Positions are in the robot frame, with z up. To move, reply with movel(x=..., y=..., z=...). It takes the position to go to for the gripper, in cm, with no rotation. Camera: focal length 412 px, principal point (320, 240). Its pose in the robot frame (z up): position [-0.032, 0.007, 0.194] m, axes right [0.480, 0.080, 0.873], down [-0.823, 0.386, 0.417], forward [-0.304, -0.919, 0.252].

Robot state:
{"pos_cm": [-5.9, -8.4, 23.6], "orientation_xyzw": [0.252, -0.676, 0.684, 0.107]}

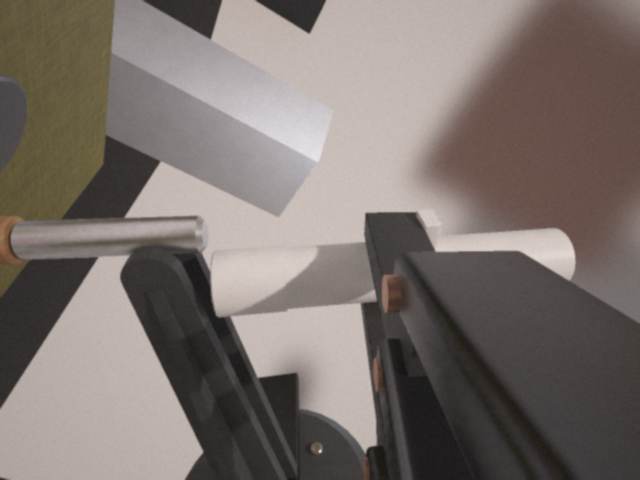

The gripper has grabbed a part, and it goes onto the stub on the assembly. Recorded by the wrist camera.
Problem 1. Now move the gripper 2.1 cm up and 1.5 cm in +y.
movel(x=-5.9, y=-6.9, z=25.7)

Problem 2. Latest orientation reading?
[0.252, -0.676, 0.684, 0.107]
